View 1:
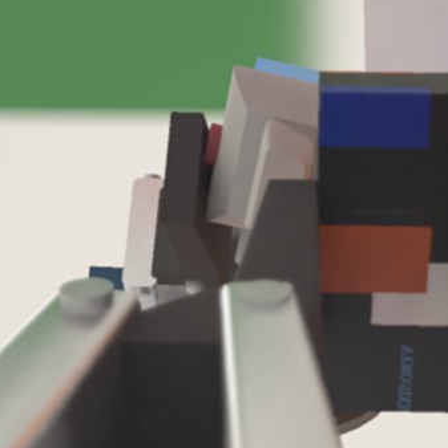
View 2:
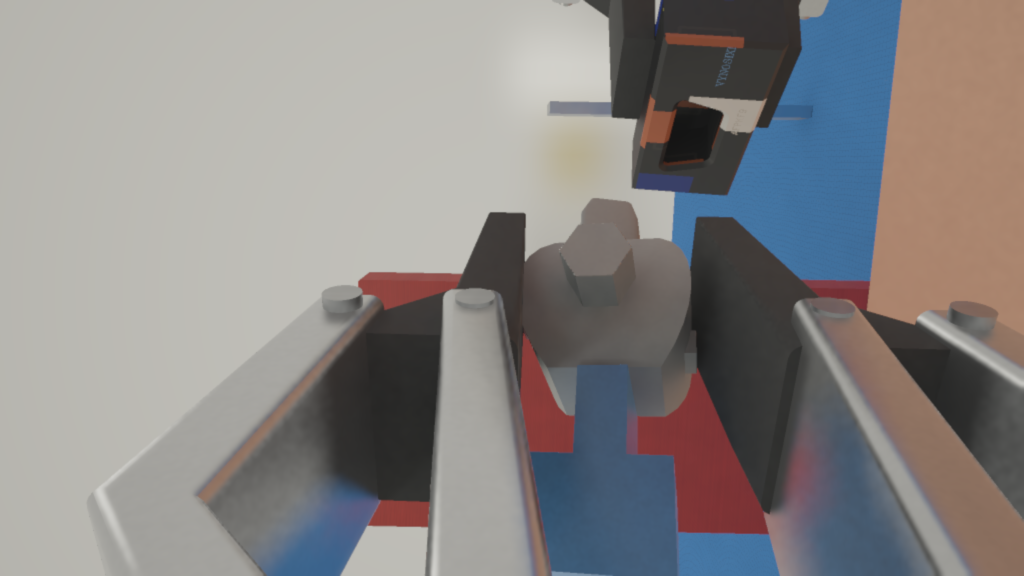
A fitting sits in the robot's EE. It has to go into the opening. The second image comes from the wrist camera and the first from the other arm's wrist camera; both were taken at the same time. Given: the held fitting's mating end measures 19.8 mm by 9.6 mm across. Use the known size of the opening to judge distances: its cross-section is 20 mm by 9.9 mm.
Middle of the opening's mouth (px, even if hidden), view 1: (390, 202)
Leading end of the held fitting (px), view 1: (278, 191)
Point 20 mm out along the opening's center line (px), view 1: (379, 165)
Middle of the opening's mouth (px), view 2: (693, 139)
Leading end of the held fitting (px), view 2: (614, 221)
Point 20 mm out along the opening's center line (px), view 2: (695, 213)
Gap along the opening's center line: 29 mm
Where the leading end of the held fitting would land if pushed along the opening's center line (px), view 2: (618, 108)
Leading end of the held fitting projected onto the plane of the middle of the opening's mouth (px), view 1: (273, 248)
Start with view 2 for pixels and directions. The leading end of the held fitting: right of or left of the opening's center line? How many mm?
Left, 15 mm
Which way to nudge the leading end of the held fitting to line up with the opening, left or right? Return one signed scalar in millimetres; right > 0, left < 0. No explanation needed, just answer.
15
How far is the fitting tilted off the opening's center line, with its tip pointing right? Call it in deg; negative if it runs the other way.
-1
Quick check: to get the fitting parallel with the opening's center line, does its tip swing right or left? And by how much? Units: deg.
Right, 1°
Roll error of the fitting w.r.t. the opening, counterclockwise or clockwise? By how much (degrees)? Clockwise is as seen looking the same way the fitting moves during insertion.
Counterclockwise, 12°
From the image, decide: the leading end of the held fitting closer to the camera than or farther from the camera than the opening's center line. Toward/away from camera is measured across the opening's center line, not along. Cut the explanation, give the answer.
Closer
